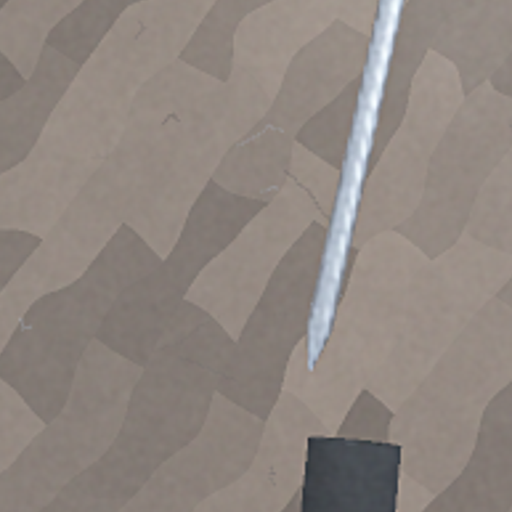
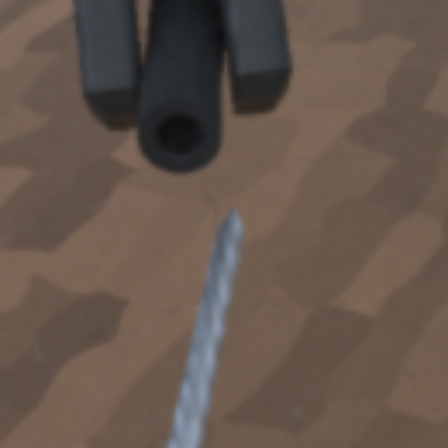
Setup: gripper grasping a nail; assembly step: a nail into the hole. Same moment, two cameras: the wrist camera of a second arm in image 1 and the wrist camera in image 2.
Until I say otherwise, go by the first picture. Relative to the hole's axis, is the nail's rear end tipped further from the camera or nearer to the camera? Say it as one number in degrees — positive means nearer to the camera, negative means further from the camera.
1.7
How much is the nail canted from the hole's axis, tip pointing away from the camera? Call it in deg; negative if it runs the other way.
1.7
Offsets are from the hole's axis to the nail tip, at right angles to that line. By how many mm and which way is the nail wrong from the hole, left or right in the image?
4 mm left
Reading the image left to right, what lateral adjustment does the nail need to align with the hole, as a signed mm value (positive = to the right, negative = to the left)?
+4 mm
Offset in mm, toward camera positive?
-5 mm
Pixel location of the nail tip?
(310, 369)
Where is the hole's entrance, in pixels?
(354, 441)
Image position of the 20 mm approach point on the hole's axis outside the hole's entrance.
(378, 195)
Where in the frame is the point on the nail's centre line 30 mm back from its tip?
(384, 34)
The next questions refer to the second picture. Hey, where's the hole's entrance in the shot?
(179, 137)
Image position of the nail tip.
(235, 209)
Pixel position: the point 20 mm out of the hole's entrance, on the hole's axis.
(172, 276)
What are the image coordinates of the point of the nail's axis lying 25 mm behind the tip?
(194, 402)
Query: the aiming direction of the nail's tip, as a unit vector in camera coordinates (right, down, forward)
[0.15, -0.37, 0.92]
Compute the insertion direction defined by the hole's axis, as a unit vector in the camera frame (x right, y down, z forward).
[0.03, -0.38, 0.92]
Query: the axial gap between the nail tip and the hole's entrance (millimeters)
5 mm
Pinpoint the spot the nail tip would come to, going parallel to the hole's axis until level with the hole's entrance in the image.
(235, 176)
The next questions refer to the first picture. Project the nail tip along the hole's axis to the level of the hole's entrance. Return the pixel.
(303, 433)
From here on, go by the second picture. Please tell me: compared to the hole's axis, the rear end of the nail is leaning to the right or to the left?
Left
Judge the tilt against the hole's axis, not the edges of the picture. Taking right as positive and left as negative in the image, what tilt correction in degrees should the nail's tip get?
-6.9°
